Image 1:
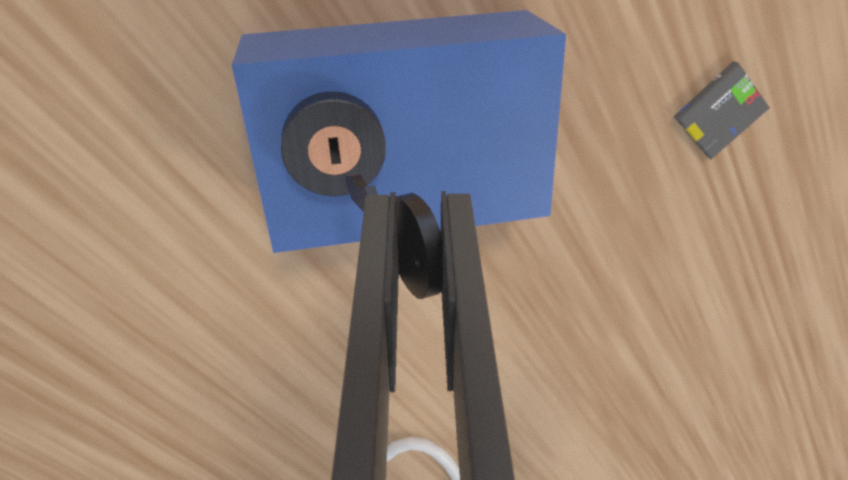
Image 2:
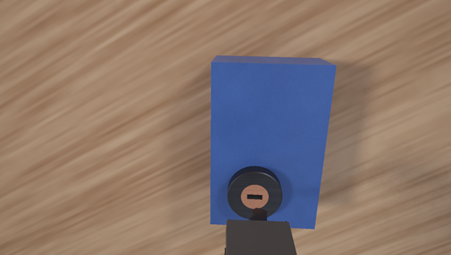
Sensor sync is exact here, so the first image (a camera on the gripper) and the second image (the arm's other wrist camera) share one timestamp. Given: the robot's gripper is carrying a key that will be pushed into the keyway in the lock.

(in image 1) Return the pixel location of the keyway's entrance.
(334, 150)
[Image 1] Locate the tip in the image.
(350, 179)
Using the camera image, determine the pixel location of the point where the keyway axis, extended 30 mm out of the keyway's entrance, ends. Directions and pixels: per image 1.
(342, 208)
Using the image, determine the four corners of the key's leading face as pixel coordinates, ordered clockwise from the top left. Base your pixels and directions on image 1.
(345, 176), (354, 174), (355, 182), (346, 184)
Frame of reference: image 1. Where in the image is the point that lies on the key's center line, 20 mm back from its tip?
(381, 211)
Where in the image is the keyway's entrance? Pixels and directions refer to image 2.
(254, 196)
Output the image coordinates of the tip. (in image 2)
(258, 210)
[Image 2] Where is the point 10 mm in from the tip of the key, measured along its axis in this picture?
(257, 218)
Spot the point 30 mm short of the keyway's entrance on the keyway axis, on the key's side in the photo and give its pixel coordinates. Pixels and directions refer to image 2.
(257, 237)
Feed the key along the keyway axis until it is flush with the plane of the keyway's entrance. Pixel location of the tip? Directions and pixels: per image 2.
(256, 192)
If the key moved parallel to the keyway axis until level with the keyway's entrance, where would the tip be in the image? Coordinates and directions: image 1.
(345, 152)
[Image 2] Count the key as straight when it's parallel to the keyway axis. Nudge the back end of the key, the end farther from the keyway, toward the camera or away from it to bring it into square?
Away from it
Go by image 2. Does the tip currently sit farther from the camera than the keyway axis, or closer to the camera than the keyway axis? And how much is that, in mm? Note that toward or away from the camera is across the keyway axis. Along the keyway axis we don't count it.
3 mm closer
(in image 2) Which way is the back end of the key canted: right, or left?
It's canted left.
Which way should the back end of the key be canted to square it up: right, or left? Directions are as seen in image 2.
It should be canted right.
